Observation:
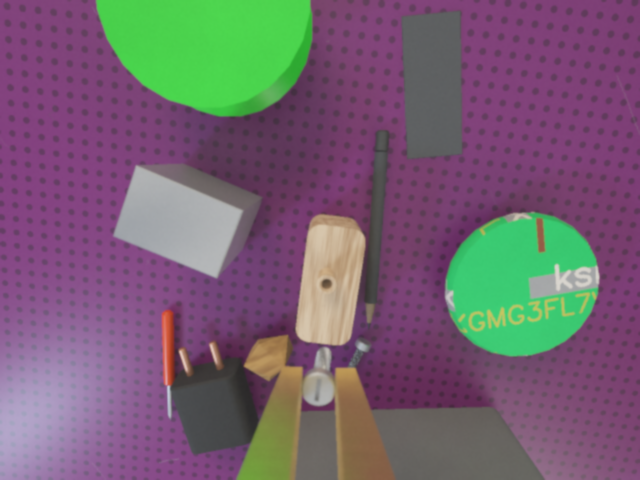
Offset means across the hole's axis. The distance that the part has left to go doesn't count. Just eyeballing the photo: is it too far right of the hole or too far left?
It's too far left.
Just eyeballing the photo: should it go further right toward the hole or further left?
It should go further right.
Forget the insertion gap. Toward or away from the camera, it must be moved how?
Toward the camera
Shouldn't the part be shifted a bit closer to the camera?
Yes
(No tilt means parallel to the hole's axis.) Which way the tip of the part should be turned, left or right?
It should be turned to the left.
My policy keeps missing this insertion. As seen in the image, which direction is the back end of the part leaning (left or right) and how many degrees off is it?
Left, 3 degrees
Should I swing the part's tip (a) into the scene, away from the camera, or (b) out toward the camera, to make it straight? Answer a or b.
b
